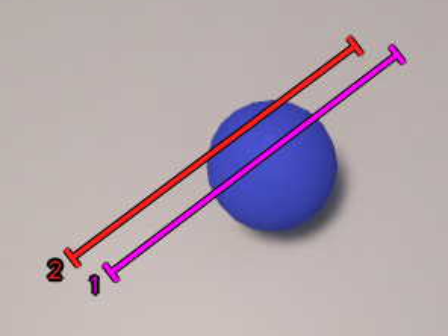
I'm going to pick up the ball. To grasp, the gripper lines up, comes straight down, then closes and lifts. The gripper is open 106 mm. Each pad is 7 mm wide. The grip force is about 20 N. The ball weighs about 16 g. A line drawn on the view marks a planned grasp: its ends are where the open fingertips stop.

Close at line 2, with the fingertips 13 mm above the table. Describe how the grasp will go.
It slips out as the fingers close.
